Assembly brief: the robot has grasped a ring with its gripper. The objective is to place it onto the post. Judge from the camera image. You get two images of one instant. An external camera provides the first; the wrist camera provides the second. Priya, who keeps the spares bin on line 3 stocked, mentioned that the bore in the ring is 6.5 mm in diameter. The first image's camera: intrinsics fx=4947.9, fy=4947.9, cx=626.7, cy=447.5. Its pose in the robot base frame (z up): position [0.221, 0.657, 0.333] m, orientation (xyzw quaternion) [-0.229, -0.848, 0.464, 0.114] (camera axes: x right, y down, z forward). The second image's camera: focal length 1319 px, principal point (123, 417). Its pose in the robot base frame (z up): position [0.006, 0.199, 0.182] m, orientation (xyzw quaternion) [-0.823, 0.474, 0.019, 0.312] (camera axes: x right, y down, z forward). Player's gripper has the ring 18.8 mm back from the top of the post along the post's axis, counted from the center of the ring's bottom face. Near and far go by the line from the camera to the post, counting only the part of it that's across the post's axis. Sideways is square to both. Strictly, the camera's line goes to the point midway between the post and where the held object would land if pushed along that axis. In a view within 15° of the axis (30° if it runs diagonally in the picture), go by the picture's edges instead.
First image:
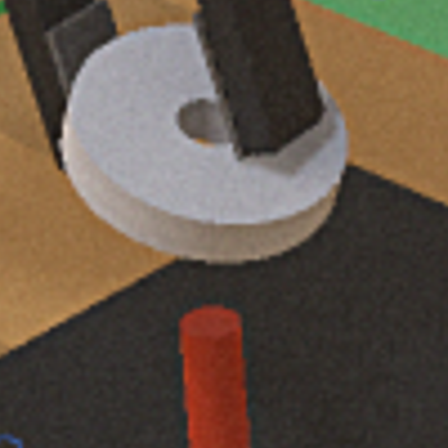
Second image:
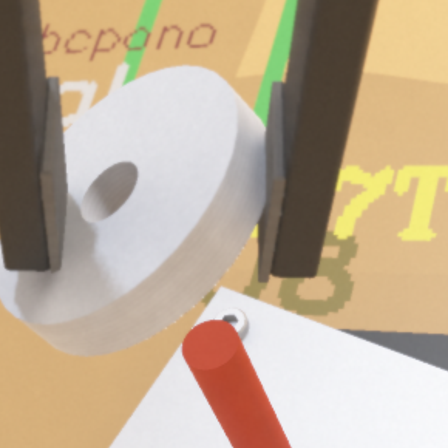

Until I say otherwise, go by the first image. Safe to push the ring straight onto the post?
Not yet. Swing the ring's tail end 13.8° to the left and 15.6° further from the camera, pivoting on its leading end. Shift the ring 0.1 cm further from the camera. Then push it straight on.
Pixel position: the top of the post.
(210, 322)
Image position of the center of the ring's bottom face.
(199, 162)
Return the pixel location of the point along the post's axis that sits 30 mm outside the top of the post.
(190, 58)
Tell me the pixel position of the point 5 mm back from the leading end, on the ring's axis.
(208, 126)
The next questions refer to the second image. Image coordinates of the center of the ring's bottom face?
(147, 227)
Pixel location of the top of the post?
(210, 344)
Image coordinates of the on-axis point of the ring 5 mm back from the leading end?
(112, 195)
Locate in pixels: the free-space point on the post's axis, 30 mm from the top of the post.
(110, 149)
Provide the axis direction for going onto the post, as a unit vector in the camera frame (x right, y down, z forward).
[0.33, 0.50, 0.80]
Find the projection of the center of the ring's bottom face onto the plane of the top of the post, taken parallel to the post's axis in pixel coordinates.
(205, 340)
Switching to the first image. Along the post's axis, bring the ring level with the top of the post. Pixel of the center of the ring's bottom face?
(211, 326)
